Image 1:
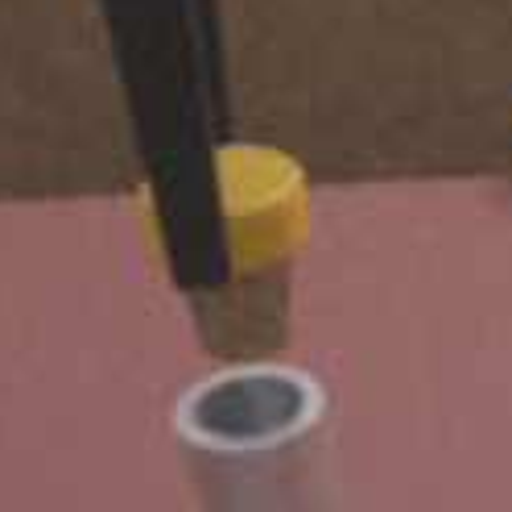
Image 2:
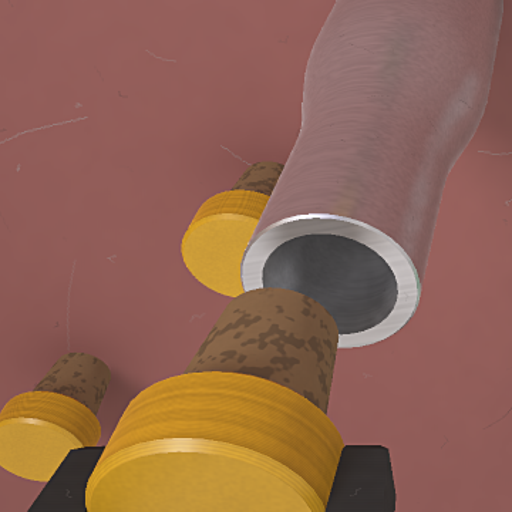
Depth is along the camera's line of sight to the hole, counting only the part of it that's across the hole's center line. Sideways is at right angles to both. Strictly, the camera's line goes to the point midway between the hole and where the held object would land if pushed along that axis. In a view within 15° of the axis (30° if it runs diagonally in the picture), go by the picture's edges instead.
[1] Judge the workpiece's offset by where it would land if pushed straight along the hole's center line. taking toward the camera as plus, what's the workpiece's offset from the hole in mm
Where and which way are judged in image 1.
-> -4.2 mm
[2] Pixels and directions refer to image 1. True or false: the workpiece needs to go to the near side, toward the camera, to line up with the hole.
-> True
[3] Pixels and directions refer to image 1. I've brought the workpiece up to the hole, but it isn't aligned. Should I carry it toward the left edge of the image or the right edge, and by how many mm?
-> The left edge, 1.7 mm
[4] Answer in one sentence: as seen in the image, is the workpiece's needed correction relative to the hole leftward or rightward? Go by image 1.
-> Its needed correction is leftward.
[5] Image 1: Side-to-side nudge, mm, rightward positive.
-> -1.7 mm
